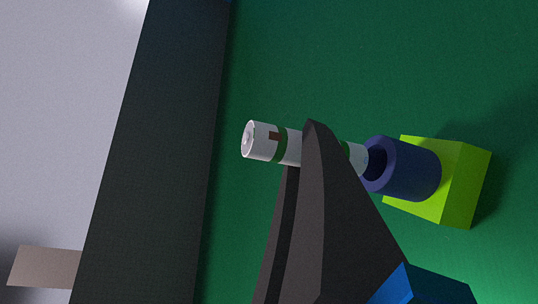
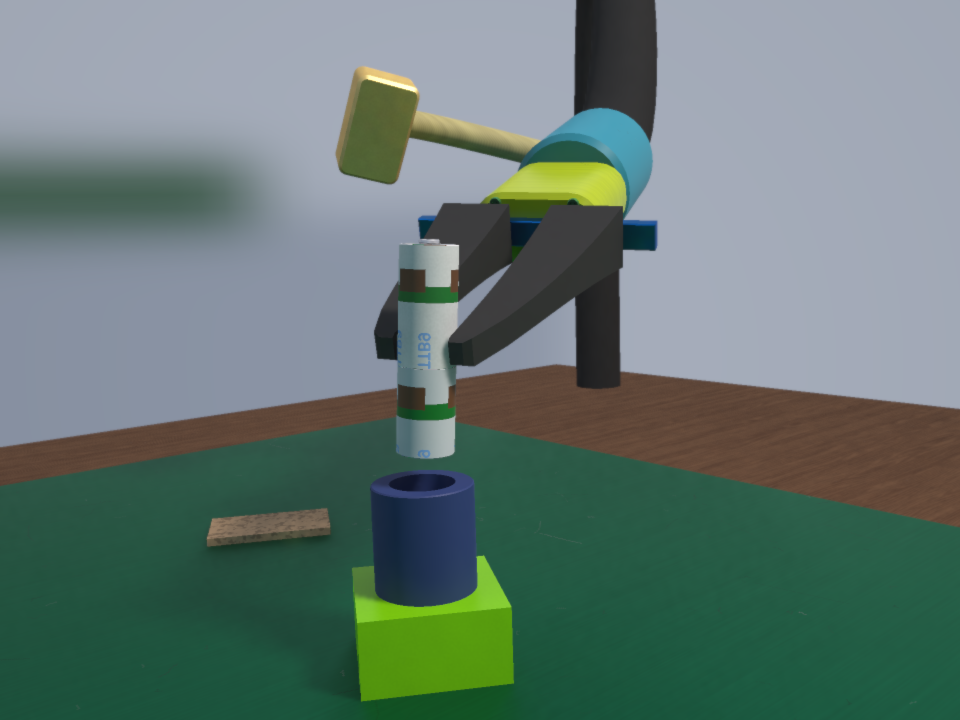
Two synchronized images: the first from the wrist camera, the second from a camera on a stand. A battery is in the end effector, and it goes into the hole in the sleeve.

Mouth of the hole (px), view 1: (373, 162)
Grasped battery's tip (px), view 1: (358, 161)
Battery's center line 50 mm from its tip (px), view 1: (275, 144)
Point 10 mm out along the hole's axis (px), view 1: (359, 158)
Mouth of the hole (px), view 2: (422, 482)
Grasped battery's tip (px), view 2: (425, 452)
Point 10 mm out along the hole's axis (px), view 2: (420, 451)
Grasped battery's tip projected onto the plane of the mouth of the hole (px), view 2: (426, 482)
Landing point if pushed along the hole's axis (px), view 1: (372, 164)
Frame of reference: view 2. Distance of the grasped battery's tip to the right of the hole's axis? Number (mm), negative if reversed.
+1.4
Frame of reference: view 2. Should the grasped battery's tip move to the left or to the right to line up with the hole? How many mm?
Left, 1.4 mm
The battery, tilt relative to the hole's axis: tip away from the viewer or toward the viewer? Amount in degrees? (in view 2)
Away, 1 degree
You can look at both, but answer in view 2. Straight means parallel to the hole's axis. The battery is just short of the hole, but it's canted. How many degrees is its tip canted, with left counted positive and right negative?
+3°
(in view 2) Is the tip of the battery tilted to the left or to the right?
The tip is tilted to the left.
